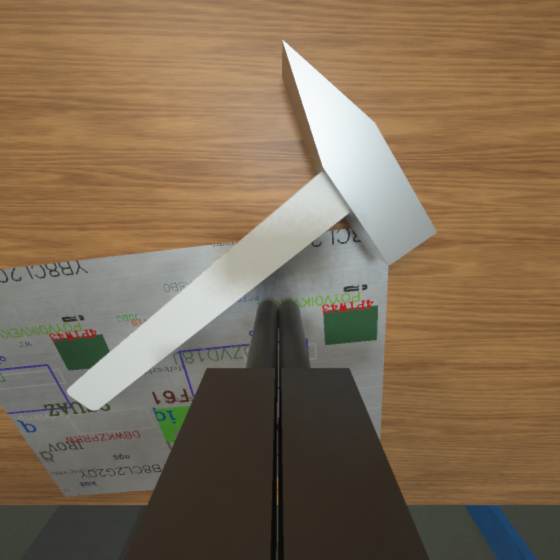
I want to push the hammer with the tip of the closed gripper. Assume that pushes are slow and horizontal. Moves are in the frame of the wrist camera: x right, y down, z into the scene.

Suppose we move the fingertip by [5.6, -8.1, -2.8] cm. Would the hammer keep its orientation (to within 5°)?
No
